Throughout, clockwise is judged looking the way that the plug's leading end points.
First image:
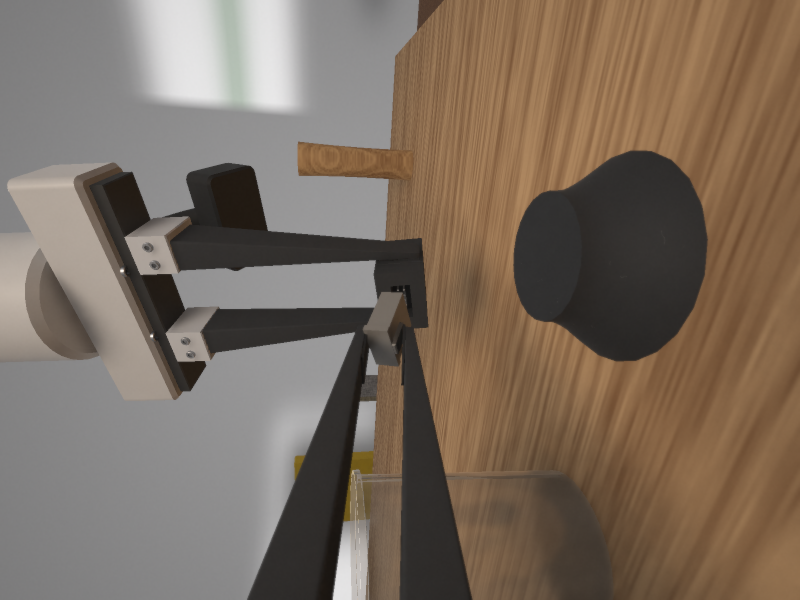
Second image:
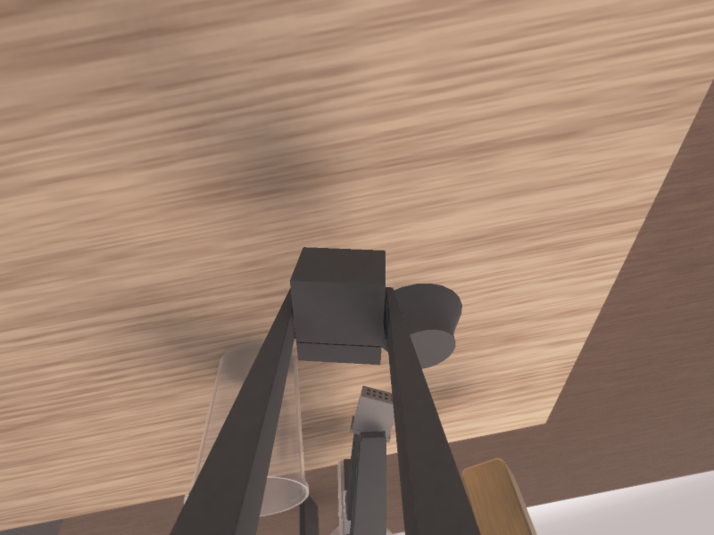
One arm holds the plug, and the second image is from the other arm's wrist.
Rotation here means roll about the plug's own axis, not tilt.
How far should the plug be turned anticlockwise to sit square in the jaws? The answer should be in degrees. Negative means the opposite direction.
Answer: -13.5
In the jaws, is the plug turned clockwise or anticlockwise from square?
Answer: anticlockwise
